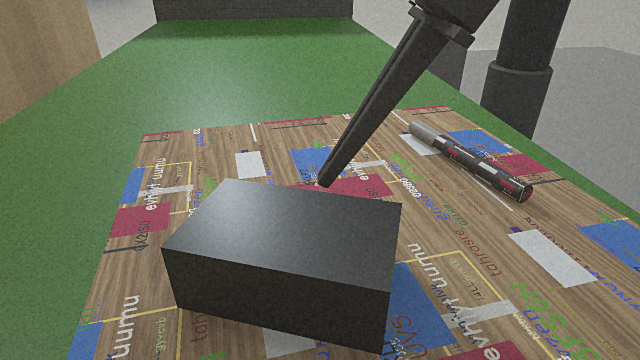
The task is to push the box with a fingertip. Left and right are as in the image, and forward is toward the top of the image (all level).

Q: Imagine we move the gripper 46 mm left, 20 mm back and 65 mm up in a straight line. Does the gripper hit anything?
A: No.
